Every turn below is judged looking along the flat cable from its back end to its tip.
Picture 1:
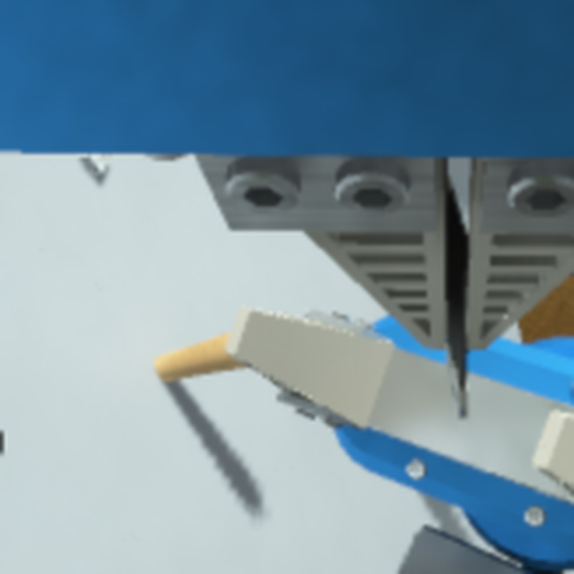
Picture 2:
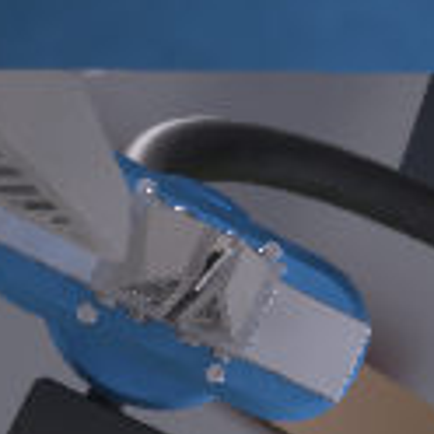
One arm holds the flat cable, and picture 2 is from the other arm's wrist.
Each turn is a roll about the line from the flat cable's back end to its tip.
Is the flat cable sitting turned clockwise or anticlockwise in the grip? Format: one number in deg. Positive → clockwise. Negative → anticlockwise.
-15
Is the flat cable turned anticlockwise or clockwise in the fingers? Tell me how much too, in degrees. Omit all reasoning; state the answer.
anticlockwise, 15°
